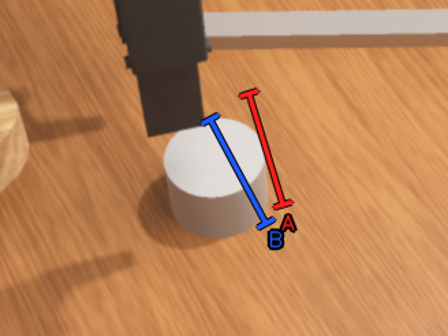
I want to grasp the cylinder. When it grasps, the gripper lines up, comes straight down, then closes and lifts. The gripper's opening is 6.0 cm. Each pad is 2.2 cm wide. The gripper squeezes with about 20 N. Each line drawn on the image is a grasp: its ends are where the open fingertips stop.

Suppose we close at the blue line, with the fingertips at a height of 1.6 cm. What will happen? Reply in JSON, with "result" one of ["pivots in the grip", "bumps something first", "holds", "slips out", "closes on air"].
{"result": "holds"}
